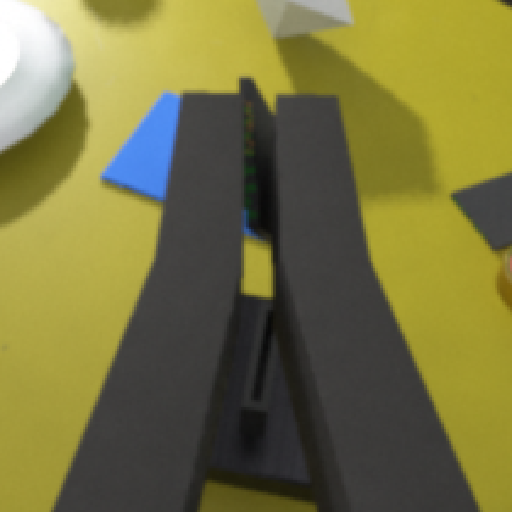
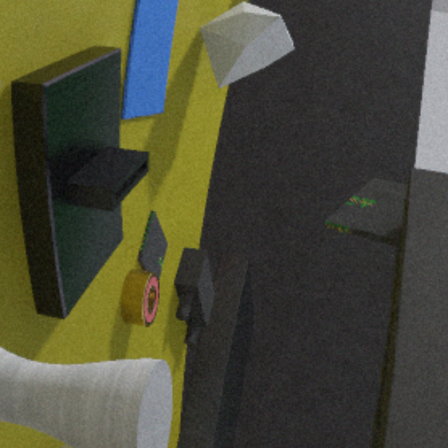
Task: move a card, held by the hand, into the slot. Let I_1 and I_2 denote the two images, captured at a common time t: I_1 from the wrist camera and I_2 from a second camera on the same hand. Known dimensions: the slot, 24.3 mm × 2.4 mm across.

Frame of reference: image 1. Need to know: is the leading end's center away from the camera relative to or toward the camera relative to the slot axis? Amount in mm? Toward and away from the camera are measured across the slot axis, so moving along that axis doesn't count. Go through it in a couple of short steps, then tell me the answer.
Image 1: leading end at (277,185), slot at (264,353)
Image 2: leading end at (350,201), slot at (131,179)
Let g be the gap along the axis, d the offset away from image 1's camera, and s the offset to the right in image 1
s ≈ -1.6 mm
In image 1 it looks 30.6 mm out along the axis: 0.48 g + 0.88 d + 0.01 s = 30.6
In image 2 it looks 57.9 mm out along the axis: 0.94 g + 0.31 d + 0.16 s = 57.9
Solving: g = 61.4 mm, d = 1.3 mm
So: Away, 1.3 mm
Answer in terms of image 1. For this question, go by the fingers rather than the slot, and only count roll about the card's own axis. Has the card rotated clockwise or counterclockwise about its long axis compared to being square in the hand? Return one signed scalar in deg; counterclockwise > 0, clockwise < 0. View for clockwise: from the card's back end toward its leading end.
3
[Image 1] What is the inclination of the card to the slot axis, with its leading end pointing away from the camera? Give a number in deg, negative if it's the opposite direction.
31
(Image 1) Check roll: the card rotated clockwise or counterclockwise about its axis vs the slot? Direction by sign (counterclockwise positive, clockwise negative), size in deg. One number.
11
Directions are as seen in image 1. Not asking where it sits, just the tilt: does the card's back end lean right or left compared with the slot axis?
Left
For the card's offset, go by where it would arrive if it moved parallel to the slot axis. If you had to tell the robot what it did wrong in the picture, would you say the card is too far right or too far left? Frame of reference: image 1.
I'd say it's too far left.
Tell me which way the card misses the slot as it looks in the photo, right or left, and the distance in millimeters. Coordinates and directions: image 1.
Left, 1.6 millimeters
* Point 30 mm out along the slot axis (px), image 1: (273,284)
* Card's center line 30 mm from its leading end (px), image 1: (250,152)
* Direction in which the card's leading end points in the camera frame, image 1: [0.18, 0.31, 0.93]
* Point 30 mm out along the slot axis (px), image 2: (234,193)
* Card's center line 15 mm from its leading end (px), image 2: (399,212)
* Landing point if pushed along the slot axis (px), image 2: (133,172)
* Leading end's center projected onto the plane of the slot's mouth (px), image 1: (258,347)
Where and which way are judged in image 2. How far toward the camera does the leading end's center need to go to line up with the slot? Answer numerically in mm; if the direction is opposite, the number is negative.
0.4
